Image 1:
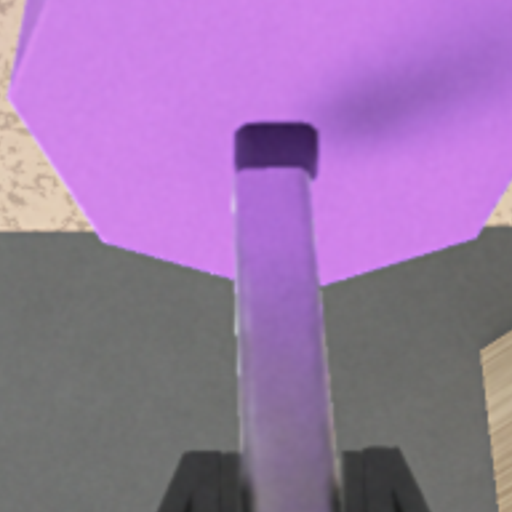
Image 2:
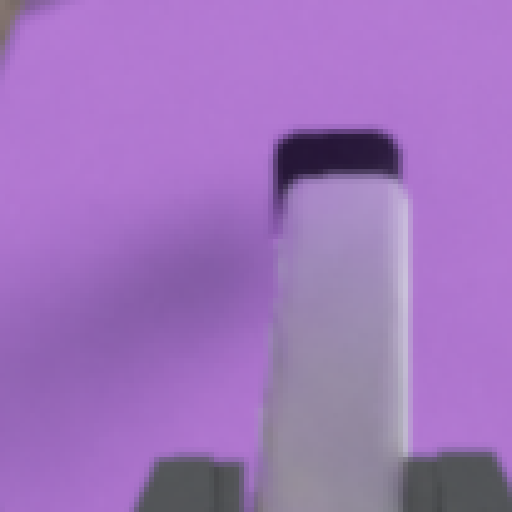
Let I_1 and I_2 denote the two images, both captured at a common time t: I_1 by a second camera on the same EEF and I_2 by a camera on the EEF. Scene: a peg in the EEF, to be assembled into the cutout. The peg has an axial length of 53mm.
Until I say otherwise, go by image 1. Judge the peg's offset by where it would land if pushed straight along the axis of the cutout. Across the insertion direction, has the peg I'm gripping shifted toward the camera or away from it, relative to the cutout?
It has shifted toward the camera.
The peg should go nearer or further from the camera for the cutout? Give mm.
Further, 0.7 mm.
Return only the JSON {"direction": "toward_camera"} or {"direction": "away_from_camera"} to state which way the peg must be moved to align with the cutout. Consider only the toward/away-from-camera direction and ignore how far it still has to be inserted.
{"direction": "away_from_camera"}
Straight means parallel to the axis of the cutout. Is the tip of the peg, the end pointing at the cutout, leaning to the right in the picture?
No
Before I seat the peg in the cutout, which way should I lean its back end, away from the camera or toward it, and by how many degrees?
Away from the camera, by 6 degrees.
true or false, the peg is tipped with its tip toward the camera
false
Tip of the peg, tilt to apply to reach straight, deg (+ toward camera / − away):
6°
